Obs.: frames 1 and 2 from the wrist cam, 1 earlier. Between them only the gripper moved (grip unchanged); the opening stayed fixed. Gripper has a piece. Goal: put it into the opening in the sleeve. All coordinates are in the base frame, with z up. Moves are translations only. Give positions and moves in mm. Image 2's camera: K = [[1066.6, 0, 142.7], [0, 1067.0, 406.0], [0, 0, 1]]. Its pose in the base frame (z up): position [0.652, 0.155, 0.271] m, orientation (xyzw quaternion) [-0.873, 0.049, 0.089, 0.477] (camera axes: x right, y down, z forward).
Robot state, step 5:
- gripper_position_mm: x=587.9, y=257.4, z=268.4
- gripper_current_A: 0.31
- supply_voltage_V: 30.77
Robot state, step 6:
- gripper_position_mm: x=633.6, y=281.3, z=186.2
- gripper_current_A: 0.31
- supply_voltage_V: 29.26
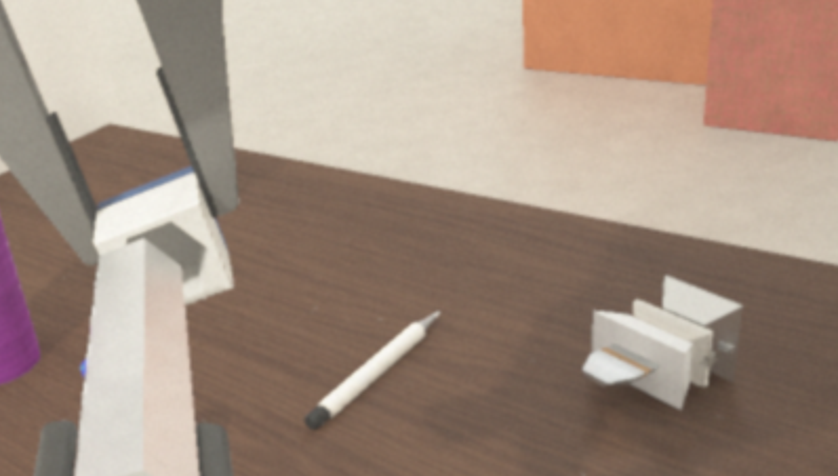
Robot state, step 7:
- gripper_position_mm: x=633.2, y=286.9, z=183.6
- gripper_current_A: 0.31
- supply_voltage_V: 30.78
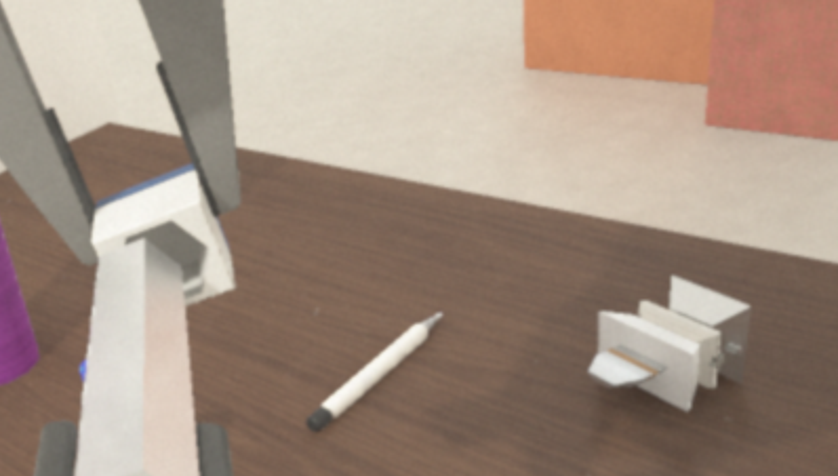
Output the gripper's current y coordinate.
286.9

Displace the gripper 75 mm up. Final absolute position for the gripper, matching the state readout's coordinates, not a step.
x=633.2, y=286.9, z=258.6

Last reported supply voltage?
30.78 V

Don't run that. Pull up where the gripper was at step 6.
x=633.6, y=281.3, z=186.2

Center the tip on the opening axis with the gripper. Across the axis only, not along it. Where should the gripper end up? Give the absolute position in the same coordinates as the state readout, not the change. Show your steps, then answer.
Now at x=633.2, y=286.9, z=183.6
Move by x=5.8, y=0.0, z=0.9
x: 633.2 + 5.8 = 639.0
y: 286.9 + 0.0 = 286.9
z: 183.6 + 0.9 = 184.5
Final answer: x=639.0, y=286.9, z=184.5
